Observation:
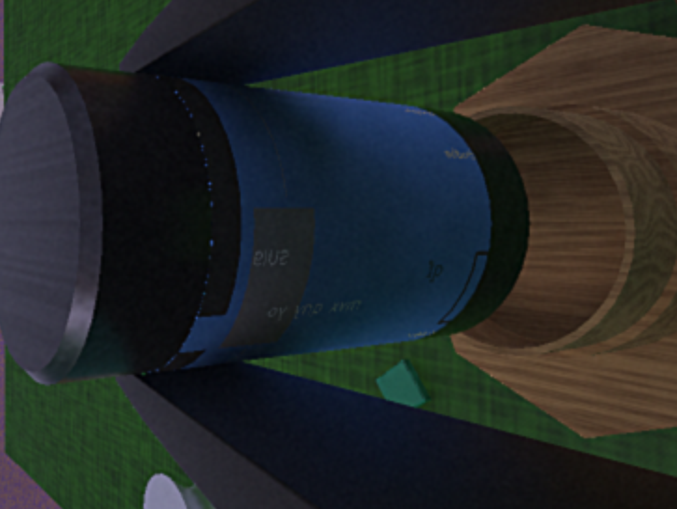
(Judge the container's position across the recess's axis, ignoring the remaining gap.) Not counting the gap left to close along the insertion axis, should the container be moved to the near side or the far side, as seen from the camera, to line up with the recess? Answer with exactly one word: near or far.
near
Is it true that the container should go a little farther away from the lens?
No
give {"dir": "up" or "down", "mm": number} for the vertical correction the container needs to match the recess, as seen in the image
{"dir": "down", "mm": 1.7}
